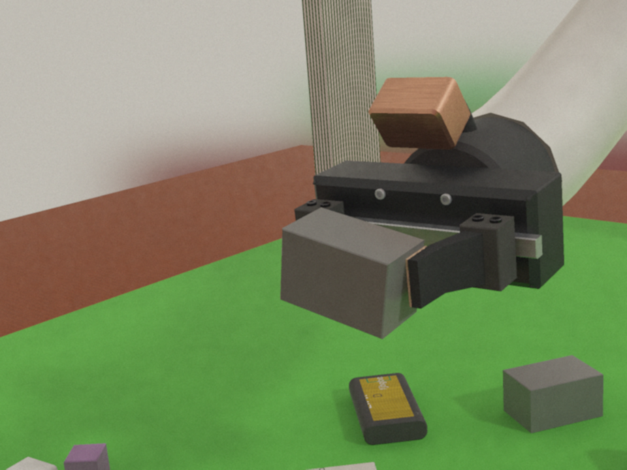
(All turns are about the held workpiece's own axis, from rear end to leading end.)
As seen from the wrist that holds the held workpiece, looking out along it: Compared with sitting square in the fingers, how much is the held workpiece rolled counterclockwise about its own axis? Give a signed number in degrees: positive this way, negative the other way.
11
